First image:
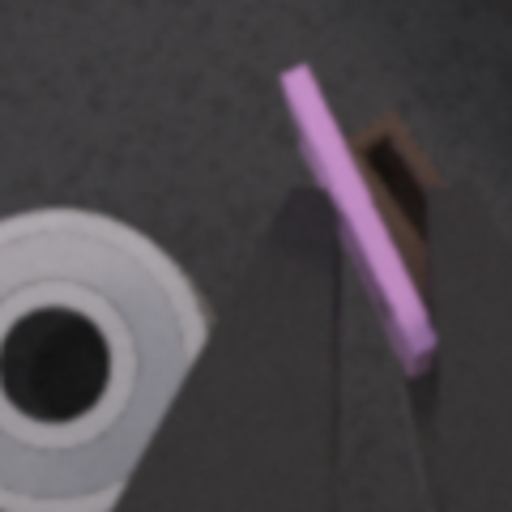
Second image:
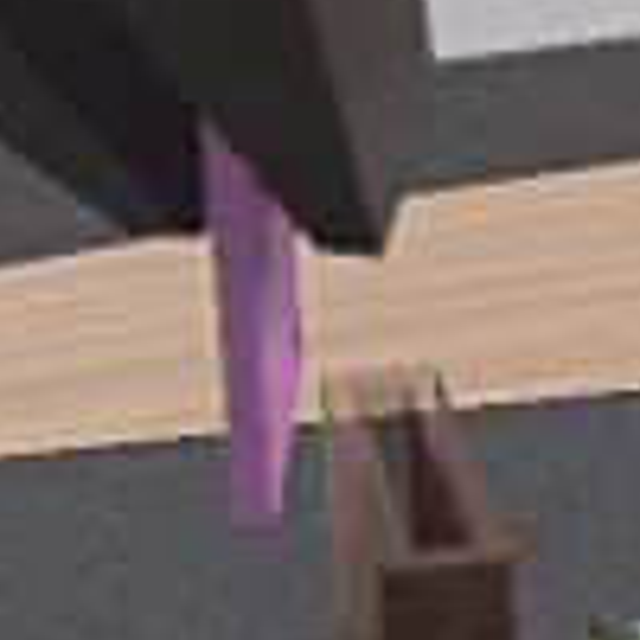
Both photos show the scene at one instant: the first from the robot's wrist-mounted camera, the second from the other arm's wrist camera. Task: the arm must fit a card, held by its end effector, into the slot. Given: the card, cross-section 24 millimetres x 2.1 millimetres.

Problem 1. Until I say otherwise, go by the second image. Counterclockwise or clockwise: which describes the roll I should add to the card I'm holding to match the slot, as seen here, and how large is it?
Counterclockwise, 9°.

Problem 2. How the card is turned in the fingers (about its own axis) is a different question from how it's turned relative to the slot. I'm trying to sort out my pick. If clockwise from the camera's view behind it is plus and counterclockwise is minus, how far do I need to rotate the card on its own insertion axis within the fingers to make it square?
25°

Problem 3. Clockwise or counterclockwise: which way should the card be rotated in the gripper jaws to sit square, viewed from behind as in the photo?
Clockwise

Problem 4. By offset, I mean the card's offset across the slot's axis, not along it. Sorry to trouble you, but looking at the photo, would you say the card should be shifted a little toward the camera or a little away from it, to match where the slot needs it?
toward

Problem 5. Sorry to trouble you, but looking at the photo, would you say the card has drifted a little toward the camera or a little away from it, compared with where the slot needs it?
away

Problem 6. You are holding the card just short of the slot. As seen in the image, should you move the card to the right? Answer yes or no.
Yes
